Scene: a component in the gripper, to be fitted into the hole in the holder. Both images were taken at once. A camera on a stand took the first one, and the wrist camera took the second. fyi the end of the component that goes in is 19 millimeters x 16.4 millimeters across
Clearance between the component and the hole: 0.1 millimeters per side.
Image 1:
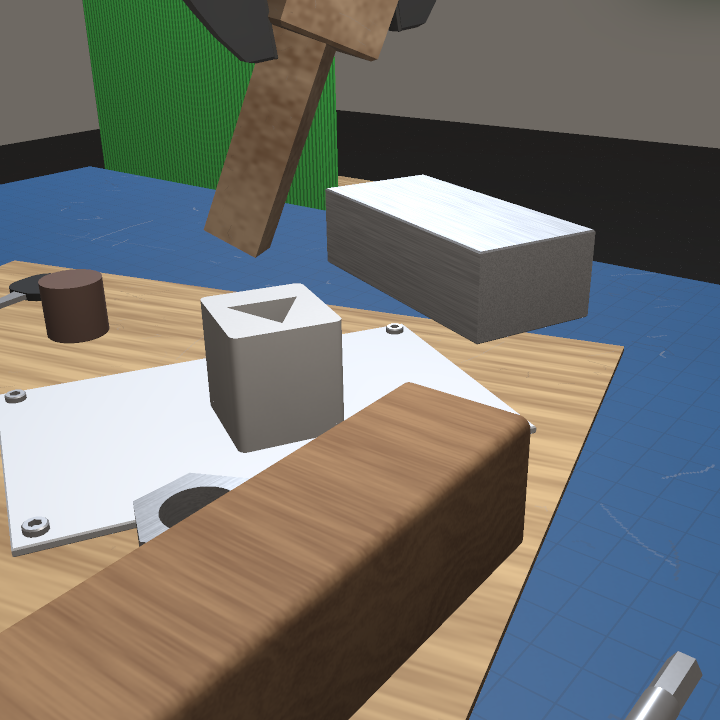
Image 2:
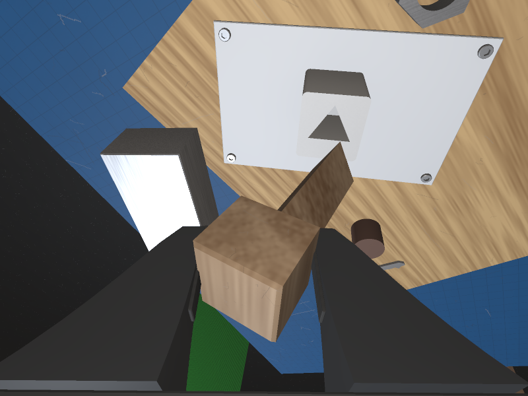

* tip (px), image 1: [243, 245]
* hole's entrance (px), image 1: [268, 308]
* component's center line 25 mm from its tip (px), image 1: [273, 151]
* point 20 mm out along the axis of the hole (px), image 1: [263, 233]
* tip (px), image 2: [335, 164]
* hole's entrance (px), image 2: [330, 128]
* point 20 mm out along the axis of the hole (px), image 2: [331, 152]
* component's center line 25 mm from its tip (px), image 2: [312, 193]
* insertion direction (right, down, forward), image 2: [0.15, -0.64, 0.75]
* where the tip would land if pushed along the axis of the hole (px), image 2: [334, 146]
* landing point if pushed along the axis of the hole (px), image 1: [247, 300]
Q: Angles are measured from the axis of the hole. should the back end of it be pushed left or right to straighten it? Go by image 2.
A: right
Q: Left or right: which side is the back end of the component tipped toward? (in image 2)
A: Left
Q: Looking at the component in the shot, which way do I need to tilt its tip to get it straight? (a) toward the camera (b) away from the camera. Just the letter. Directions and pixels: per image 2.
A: a
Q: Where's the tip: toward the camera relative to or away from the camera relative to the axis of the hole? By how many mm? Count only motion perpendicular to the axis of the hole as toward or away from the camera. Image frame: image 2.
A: 9.2 mm away
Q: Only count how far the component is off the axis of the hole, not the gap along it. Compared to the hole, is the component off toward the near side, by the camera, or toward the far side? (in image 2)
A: Toward the far side, 9.2 mm.
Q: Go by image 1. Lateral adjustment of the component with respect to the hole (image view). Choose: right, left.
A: Right
